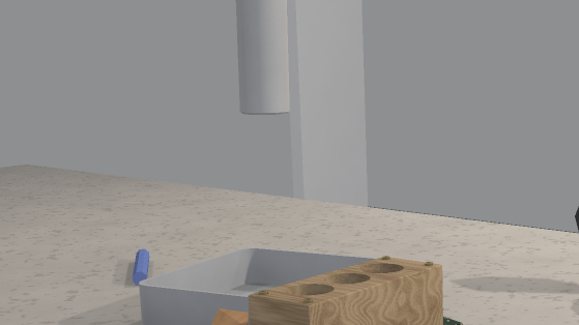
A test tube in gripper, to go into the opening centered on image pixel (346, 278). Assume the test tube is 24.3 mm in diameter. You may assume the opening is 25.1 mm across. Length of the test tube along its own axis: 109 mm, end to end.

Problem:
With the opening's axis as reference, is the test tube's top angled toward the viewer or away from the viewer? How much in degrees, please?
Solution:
0 degrees

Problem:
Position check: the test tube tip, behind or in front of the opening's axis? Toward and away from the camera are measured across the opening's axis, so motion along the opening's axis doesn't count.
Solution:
in front
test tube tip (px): (264, 113)
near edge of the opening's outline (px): (347, 283)
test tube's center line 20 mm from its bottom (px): (263, 71)
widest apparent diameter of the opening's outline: 47 px
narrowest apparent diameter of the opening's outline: 11 px
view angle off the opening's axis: 77 degrees
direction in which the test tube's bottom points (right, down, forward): [0.00, 0.97, 0.23]
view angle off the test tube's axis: 86 degrees
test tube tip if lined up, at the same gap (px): (341, 108)
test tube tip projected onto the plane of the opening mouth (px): (273, 290)
